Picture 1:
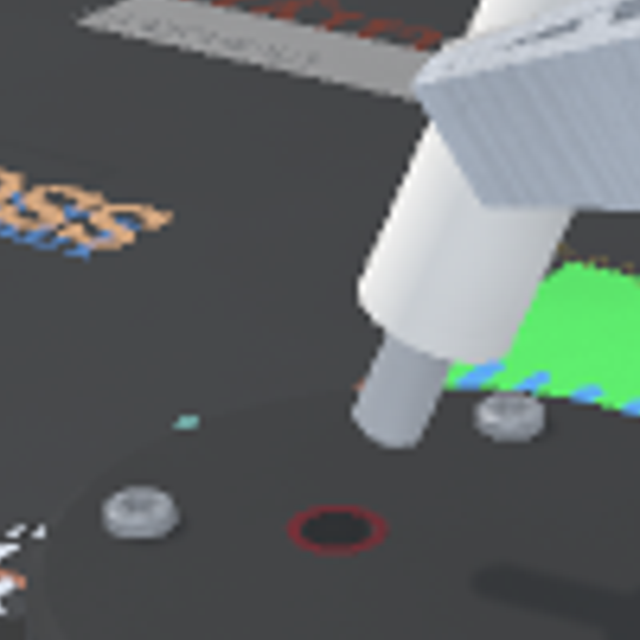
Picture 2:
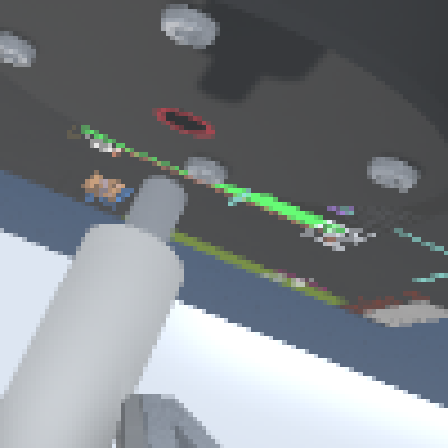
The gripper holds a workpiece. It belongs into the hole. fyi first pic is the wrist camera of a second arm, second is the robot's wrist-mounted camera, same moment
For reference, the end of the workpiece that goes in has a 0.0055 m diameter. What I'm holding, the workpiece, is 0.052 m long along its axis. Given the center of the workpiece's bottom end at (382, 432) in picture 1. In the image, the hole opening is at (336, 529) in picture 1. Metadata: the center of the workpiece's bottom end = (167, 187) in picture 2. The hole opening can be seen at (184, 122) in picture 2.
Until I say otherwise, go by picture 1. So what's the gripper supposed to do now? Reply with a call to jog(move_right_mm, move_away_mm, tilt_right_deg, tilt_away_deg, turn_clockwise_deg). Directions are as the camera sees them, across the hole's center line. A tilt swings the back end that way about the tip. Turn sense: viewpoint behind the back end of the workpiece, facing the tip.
jog(-3.6, 2.4, -21, 5, 0)
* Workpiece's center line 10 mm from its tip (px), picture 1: (430, 326)
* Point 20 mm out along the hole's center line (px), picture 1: (335, 297)
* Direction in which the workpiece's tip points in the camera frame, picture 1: [-0.35, 0.82, 0.46]
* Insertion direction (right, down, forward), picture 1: [0.01, 0.91, 0.41]
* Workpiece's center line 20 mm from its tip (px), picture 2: (103, 323)
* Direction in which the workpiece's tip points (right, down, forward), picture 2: [0.34, -0.71, 0.61]
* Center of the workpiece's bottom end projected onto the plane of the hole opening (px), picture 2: (194, 114)
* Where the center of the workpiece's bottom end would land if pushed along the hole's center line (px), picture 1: (382, 544)
